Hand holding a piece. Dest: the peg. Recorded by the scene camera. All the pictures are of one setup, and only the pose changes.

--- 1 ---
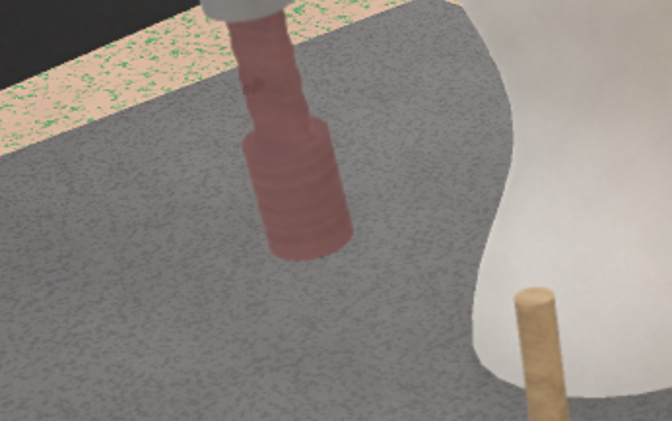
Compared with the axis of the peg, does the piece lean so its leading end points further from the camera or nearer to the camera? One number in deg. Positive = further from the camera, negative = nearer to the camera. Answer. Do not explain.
3.8
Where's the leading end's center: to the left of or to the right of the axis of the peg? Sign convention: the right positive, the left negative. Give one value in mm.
-29.2
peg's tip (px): (534, 296)
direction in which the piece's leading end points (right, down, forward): [0.11, 0.85, 0.52]

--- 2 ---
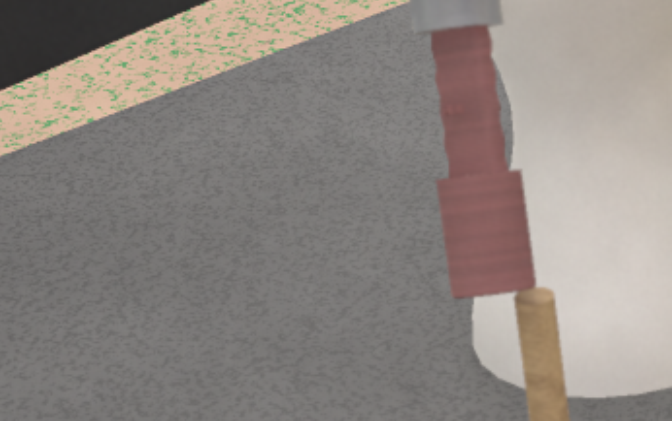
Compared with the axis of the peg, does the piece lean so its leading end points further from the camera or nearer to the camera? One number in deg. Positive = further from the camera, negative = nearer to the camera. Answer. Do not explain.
-23.4
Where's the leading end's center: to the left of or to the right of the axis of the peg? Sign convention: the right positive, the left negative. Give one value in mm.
-5.4
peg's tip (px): (534, 296)
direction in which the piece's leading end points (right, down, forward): [0.12, 0.99, 0.07]

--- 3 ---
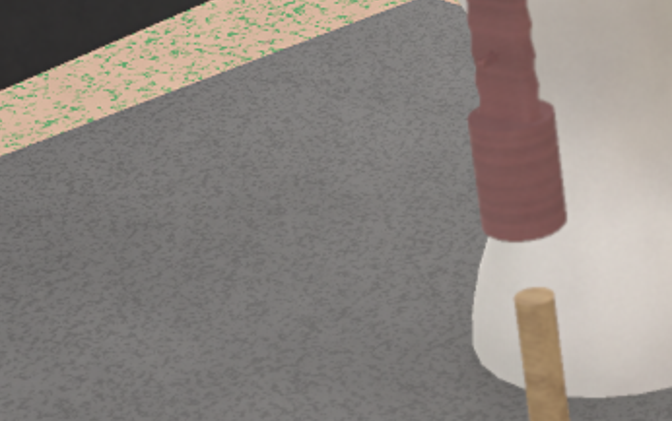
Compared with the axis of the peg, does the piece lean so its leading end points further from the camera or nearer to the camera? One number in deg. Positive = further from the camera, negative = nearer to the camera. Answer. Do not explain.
0.0
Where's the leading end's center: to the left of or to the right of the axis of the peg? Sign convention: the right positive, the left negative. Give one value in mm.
0.0
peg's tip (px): (534, 296)
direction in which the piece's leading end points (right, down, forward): [0.05, 0.89, 0.45]

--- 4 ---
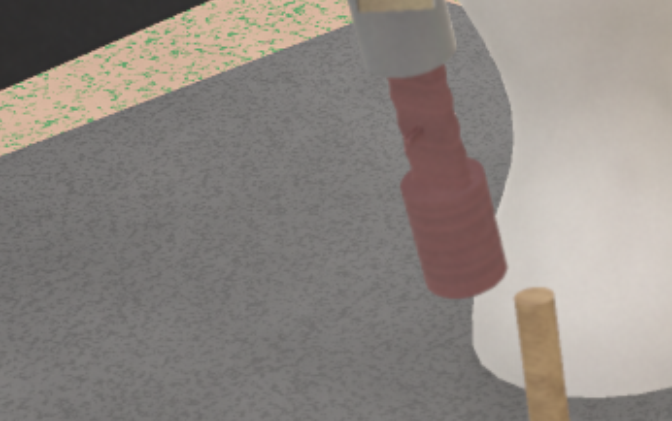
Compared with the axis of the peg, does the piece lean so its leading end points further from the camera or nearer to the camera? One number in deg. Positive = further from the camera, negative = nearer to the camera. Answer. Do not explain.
8.1
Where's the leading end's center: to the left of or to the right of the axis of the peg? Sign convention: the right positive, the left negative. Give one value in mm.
-8.9
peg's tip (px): (534, 296)
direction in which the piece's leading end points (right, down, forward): [0.11, 0.81, 0.58]

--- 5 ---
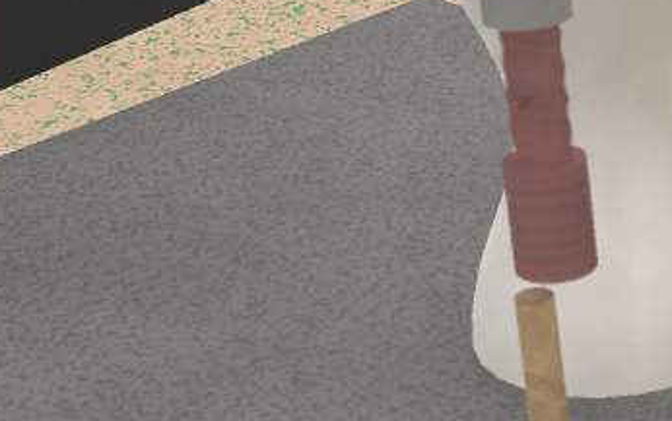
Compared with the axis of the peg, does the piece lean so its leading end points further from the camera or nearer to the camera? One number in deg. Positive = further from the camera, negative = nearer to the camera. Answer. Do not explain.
-4.3
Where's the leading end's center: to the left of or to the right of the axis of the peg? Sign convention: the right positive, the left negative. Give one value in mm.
3.6
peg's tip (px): (534, 296)
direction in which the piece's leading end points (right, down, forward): [0.06, 0.92, 0.38]

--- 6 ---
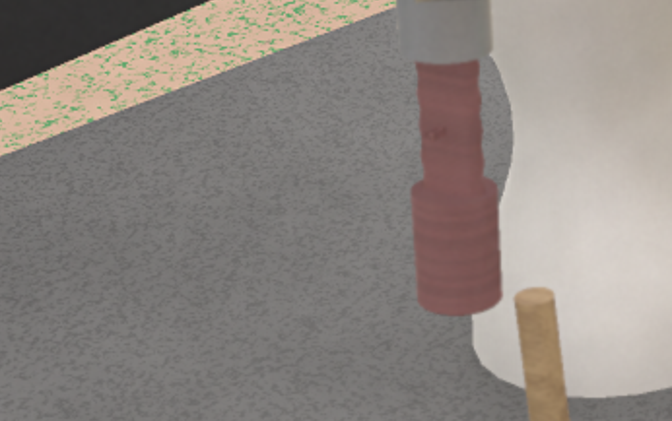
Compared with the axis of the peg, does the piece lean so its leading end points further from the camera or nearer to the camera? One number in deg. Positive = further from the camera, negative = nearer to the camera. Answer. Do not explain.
-1.9
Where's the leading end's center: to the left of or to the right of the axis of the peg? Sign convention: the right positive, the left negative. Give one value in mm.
-10.2
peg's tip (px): (534, 296)
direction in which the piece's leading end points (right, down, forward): [-0.02, 0.91, 0.41]

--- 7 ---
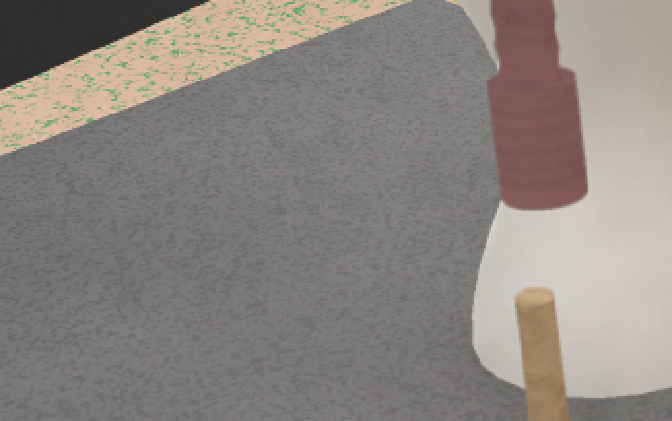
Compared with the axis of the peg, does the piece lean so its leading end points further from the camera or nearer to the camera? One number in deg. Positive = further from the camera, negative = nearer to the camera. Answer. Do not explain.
-5.4
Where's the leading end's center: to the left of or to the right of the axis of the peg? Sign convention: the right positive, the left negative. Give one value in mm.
3.2
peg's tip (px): (534, 296)
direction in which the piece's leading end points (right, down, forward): [0.07, 0.93, 0.37]

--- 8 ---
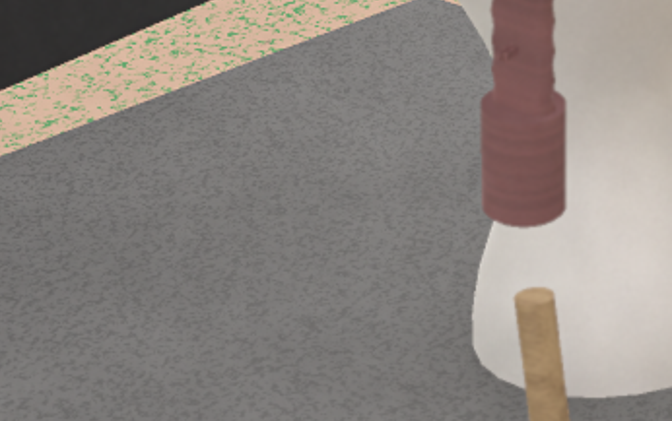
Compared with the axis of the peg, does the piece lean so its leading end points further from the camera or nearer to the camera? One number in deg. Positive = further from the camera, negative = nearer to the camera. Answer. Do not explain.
6.7
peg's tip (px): (534, 296)
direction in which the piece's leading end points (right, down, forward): [-0.07, 0.84, 0.54]
